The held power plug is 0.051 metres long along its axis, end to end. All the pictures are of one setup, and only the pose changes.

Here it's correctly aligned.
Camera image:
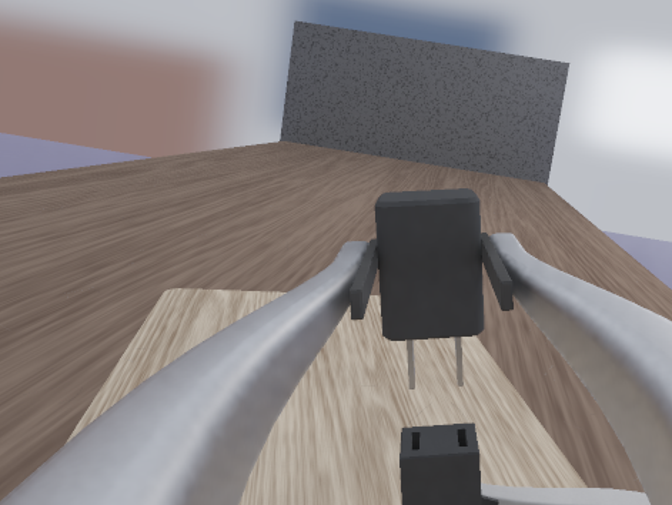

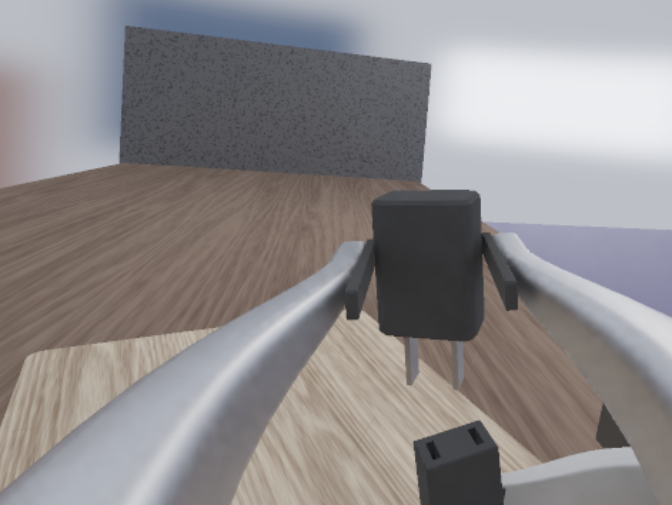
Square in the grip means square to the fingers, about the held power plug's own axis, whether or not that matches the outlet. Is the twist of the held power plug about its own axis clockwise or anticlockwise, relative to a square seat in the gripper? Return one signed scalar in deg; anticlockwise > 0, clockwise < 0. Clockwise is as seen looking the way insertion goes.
-17
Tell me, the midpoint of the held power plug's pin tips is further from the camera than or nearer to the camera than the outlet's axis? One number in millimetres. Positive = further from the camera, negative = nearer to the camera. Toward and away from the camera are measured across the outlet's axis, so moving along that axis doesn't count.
-3.0
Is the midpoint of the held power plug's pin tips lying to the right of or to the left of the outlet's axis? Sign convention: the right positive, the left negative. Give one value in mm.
-3.4
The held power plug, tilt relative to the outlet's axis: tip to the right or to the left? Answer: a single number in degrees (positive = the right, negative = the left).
-3
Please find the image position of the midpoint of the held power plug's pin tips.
(435, 382)
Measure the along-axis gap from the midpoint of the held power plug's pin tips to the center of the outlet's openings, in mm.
20.5 mm
